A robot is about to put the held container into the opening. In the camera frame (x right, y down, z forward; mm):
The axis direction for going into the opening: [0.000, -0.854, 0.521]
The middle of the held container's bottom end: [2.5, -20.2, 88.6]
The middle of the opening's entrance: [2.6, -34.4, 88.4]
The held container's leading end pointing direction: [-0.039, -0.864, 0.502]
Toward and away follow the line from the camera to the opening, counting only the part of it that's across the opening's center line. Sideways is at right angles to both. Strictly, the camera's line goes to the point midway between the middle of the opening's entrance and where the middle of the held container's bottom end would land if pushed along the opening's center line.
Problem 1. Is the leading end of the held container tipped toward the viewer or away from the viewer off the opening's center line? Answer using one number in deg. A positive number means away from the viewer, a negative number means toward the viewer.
-1
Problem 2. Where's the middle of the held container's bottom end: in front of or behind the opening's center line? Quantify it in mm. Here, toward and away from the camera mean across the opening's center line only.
behind, 7.6 mm
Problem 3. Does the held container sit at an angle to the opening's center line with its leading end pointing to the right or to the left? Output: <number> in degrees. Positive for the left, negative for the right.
+2
